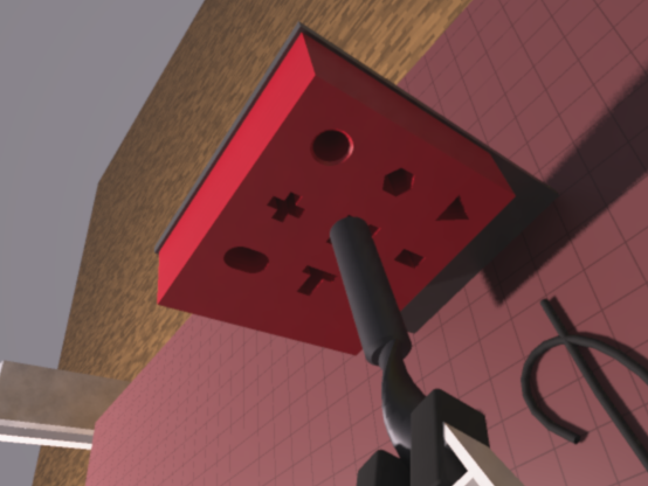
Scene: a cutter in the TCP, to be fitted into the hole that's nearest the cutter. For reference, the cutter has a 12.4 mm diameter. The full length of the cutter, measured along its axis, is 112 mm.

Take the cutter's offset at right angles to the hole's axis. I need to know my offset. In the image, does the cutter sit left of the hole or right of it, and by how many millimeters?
Left of it, 2.3 mm

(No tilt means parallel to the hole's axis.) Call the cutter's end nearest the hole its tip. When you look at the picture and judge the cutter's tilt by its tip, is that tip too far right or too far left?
The tip is too far left.

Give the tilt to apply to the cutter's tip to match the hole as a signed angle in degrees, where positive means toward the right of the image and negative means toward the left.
+1.5°

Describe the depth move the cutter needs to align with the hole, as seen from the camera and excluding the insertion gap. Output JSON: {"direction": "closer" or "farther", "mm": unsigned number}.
{"direction": "closer", "mm": 3.0}

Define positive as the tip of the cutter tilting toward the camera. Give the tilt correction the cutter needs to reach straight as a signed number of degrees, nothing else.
1.5

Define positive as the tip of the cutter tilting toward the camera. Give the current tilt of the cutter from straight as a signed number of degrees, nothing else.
-1.5

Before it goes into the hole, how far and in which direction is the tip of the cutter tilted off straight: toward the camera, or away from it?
1.5° away from the camera
